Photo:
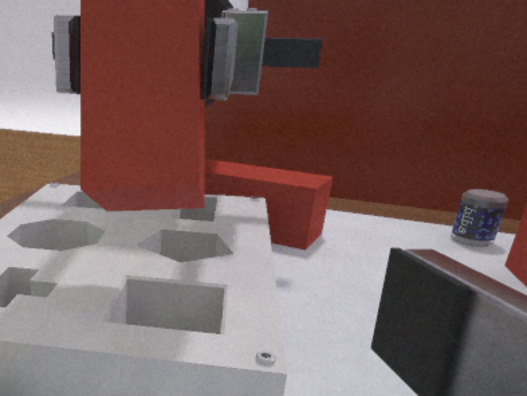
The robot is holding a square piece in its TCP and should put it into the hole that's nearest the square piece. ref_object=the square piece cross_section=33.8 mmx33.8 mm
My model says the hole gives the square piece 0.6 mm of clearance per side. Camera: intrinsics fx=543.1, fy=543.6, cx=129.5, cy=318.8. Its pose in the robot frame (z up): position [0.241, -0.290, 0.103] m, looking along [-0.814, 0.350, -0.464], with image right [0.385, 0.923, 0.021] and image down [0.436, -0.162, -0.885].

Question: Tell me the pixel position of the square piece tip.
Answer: (147, 199)
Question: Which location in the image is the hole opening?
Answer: (169, 301)
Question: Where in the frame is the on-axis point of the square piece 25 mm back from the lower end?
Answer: (147, 119)
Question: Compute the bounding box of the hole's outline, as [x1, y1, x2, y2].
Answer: [105, 276, 225, 332]
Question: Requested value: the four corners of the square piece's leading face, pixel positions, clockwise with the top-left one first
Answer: (80, 189), (198, 184), (204, 208), (106, 211)
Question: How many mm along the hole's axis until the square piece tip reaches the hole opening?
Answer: 31.6 mm
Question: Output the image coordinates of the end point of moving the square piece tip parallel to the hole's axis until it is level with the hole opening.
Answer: (144, 291)
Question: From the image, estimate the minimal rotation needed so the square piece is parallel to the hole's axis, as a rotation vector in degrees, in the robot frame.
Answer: [9, 26, 0]
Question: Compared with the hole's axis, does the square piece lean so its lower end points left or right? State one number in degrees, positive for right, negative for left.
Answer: 3
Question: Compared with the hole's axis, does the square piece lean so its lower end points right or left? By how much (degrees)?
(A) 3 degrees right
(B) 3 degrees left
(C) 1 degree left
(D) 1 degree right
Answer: A
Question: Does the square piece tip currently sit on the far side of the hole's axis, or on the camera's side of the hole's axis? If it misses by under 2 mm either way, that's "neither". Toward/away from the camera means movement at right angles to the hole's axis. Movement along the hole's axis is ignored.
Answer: far side
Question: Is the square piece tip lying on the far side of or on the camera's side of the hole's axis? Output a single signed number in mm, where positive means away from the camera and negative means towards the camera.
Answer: 6.8
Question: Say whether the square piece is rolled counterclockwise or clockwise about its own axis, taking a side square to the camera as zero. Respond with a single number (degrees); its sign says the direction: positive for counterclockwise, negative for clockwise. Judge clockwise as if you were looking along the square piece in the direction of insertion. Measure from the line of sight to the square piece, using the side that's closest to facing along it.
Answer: -9
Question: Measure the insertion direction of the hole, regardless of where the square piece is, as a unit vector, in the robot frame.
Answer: [0.00, 0.00, -1.00]
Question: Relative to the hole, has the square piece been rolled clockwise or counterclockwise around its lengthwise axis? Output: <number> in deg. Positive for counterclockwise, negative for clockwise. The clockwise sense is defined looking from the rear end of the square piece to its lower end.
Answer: 0
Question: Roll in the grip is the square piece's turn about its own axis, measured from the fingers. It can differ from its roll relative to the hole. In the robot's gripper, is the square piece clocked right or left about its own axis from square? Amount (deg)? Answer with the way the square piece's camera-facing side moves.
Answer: left, 1 degree
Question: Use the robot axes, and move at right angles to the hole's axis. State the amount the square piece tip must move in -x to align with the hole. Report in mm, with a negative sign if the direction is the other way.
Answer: -9.9
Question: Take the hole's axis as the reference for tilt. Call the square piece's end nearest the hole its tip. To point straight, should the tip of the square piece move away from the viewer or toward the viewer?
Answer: away
